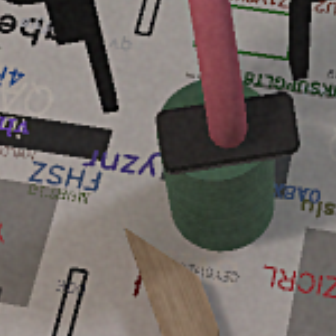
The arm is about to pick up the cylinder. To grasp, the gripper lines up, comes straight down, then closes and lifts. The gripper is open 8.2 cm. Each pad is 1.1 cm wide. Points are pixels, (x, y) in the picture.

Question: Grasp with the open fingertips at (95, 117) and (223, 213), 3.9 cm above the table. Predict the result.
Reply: A finger hits the cylinder on the way in.
